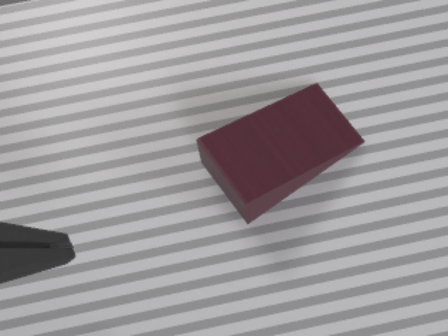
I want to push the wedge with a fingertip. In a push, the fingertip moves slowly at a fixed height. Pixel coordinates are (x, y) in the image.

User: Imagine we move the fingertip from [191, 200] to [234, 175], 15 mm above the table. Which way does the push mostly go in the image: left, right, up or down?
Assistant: right

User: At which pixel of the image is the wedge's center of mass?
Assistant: [265, 156]

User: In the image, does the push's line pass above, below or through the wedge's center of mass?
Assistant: Through it

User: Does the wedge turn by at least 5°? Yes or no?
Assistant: No
